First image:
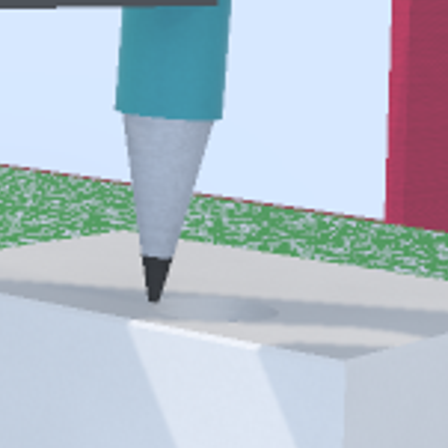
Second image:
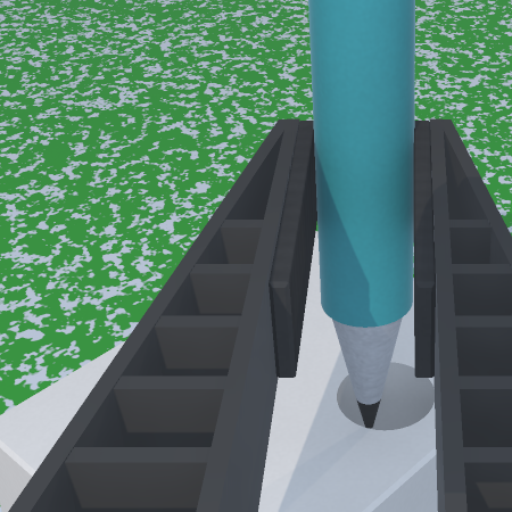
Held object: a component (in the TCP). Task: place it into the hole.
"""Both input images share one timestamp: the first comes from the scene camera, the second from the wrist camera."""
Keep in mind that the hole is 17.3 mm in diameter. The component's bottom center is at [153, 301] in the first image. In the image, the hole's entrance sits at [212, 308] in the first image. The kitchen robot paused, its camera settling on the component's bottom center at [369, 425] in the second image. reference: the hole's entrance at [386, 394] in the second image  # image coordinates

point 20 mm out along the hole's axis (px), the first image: [217, 160]
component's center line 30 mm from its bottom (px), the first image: [170, 82]
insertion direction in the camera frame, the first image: [-0.02, 1.00, 0.05]
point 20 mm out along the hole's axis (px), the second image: [384, 304]
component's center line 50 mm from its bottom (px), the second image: [364, 163]
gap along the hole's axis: 0 mm
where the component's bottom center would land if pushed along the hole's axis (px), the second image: [369, 426]
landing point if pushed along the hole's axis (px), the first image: [153, 302]

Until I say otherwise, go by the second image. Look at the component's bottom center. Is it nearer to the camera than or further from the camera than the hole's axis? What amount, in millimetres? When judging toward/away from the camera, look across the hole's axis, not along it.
nearer, 8 mm

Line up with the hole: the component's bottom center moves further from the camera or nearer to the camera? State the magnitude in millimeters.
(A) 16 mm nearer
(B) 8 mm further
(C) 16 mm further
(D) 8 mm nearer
B

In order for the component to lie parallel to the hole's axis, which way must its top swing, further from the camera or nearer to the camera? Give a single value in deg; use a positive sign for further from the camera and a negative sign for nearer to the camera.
-3
